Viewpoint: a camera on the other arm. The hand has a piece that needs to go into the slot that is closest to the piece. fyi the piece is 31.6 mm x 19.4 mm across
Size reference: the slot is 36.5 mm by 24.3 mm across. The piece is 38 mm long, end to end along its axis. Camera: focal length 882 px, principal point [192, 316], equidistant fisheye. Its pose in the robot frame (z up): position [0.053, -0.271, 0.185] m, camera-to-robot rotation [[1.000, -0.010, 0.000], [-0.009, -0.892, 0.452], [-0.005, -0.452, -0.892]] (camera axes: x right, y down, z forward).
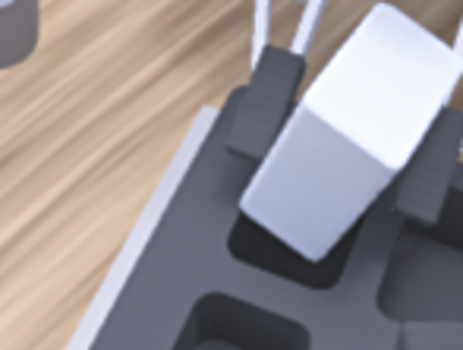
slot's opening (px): [307, 205]
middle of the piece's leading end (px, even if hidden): [313, 183]
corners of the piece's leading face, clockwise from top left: [312, 112], [380, 162], [314, 261], [240, 207]
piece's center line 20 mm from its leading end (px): [351, 132]
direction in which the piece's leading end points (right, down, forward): [-0.23, 0.34, 0.91]
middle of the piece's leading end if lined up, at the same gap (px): [309, 191]
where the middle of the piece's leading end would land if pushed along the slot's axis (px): [311, 197]
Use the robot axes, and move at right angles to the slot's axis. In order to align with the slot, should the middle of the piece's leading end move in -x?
yes
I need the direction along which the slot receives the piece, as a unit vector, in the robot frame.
[0.00, 0.00, -1.00]
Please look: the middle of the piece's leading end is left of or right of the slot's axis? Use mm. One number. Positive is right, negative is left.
0
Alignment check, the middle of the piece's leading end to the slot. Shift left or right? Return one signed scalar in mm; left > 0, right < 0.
0
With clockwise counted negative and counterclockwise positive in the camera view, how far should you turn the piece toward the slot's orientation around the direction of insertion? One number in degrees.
+9.0°
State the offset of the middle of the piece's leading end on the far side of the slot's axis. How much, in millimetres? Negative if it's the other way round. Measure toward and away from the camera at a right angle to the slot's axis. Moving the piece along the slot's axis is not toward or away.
2
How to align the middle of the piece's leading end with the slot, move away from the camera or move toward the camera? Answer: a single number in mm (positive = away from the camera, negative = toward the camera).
-2
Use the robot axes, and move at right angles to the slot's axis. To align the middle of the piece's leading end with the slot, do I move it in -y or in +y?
-y
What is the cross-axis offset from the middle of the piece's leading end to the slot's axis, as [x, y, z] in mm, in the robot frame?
[-1.0, -2.1, 0.0]
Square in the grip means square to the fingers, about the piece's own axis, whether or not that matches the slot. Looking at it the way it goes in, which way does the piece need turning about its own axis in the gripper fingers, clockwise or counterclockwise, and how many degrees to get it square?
9.0° counterclockwise
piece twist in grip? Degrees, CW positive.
+9.0°
